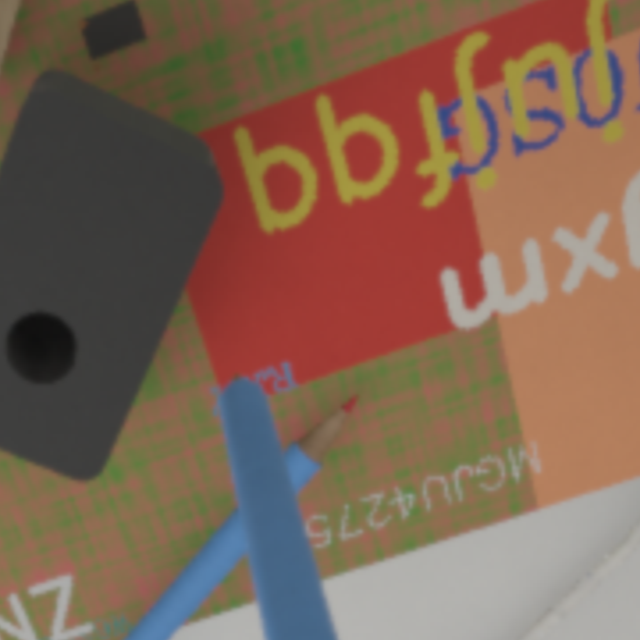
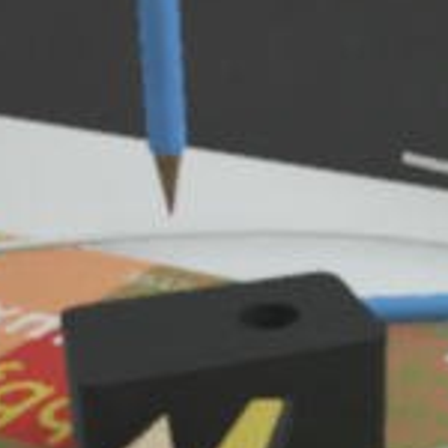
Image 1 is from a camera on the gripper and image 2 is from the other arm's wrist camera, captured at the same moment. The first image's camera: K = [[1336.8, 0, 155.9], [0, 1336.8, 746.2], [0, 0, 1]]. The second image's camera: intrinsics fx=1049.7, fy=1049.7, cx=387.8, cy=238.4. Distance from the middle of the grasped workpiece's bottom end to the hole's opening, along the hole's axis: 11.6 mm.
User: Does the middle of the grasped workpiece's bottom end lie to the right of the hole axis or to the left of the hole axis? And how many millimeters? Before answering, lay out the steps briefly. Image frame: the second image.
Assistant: Leading end at (171, 216), hole at (268, 315)
Gap along the axis ≈ 11.6 mm
Pushed straight in, it lands at (174, 268)
Its miss has a component of 92.1 px to the left
Scale that way ≈ 5.08 px/mm
Offset = 92.1 / 5.08 = 18.1 mm
Answer: Left, 18.1 mm
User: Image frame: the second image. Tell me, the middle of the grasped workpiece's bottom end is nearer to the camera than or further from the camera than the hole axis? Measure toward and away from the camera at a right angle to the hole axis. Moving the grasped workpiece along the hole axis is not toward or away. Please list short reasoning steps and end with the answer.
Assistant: The second image: leading end at (171, 216), hole at (268, 315)
The first image: leading end at (236, 375), hole at (41, 348)
Let g be the gap along the axis, d the offset away from the second image's camera, and s the offset to the right in the second image
s ≈ -18.1 mm
In the second image it looks 21.1 mm out along the axis: 0.9 g + 0.43 d + 0.02 s = 21.1
In the first image it looks 31.0 mm across the axis (right is positive): 0.91 d - 0.41 s = 31.0
Solving: g = 11.5 mm, d = 25.9 mm
Answer: Further
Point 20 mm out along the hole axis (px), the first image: (34, 385)
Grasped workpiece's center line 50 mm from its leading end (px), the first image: (264, 491)
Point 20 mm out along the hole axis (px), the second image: (266, 216)
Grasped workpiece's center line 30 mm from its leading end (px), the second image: (162, 71)
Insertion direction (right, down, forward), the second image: [-0.02, 0.93, 0.36]
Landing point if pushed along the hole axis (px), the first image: (230, 354)
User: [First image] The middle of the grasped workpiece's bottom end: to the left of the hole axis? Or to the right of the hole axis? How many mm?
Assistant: Right, 31.5 mm
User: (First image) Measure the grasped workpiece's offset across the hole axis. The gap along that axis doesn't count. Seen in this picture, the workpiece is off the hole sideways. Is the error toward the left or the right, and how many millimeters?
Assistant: Toward the right, 31.5 mm
